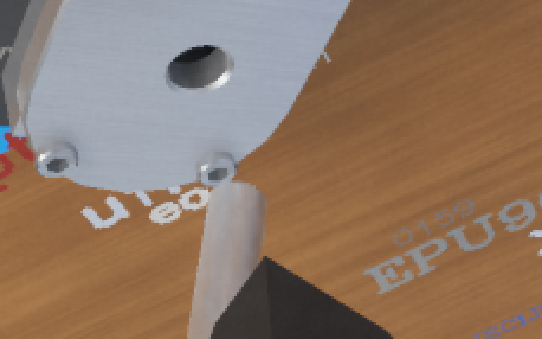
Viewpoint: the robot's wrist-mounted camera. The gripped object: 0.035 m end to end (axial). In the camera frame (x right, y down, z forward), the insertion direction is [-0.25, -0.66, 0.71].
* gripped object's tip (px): [238, 194]
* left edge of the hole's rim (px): [170, 80]
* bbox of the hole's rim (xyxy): [169, 48, 229, 92]
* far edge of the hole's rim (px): [205, 89]
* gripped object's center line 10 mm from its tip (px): [225, 289]
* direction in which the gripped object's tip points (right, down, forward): [0.11, -0.72, 0.69]
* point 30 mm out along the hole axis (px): [277, 321]

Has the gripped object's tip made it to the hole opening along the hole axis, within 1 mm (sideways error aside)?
no
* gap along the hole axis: 16.6 mm
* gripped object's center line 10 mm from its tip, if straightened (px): [266, 283]
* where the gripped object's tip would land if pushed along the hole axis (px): [198, 65]

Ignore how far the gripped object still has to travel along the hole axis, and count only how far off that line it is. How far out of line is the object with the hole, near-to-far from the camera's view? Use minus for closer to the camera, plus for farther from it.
-0.8 mm

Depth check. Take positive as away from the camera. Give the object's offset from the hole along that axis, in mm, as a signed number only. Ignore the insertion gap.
-0.8

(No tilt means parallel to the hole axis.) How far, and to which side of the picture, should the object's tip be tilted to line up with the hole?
21° to the left
